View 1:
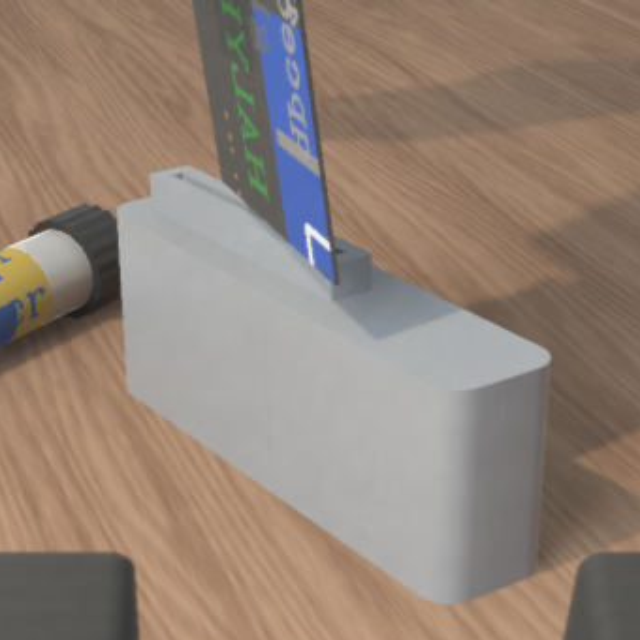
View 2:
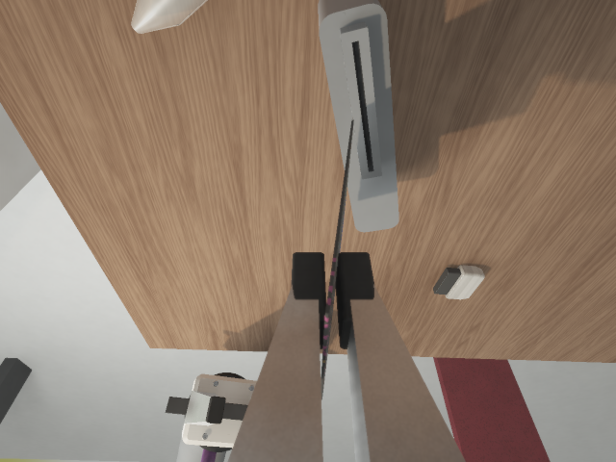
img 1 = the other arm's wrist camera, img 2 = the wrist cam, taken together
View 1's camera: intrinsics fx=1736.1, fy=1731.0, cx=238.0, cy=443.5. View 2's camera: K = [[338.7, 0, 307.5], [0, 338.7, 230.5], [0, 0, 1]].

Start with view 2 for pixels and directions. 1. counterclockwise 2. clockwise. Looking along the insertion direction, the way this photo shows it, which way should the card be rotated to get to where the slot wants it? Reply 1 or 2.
1
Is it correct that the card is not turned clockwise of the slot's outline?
No
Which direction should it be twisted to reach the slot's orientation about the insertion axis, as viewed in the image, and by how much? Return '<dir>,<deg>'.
counterclockwise,13
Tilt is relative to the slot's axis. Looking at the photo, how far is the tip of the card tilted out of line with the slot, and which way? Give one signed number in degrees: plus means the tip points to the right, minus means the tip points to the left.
8°
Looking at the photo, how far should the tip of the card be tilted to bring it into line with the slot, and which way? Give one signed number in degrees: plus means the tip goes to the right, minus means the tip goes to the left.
-8°
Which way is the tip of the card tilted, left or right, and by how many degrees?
Right, 8 degrees
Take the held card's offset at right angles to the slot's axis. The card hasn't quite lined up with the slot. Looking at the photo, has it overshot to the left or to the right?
It has overshot to the left.
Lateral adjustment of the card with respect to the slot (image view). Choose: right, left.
Right
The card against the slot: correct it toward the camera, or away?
toward the camera
